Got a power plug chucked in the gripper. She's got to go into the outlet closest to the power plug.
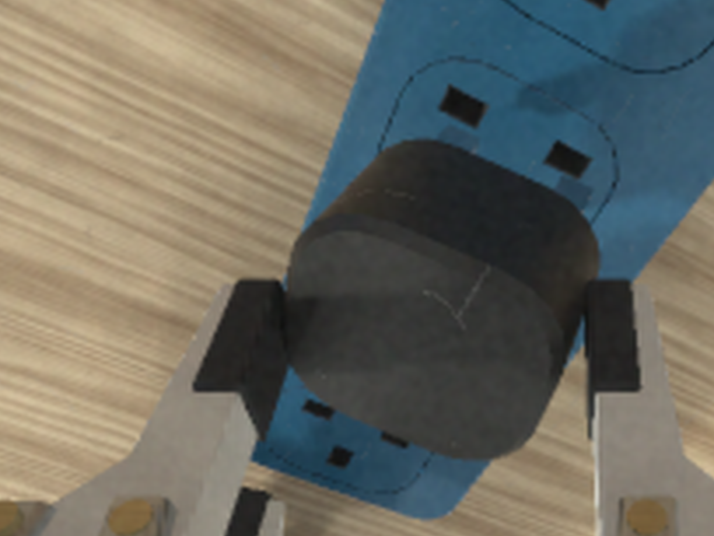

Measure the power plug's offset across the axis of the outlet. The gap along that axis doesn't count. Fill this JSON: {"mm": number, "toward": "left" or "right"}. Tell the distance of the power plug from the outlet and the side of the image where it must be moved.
{"mm": 3.1, "toward": "left"}

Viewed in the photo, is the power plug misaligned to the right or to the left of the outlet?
Right

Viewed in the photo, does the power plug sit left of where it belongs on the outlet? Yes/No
No

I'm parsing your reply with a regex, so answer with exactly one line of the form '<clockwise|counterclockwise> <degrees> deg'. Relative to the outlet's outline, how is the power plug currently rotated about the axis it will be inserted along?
counterclockwise 9 deg

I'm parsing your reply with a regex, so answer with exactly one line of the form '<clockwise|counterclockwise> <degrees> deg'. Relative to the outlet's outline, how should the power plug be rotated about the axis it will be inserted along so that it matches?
clockwise 9 deg

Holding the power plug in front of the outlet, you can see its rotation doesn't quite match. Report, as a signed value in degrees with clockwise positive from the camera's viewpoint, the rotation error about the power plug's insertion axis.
-9 degrees

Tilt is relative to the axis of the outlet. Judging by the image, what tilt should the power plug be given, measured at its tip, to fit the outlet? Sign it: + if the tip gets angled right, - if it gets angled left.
-10°

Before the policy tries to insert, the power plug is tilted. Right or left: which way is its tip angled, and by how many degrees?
Right, 10 degrees

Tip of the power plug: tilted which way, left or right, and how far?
10° to the right

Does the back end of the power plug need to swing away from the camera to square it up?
Yes
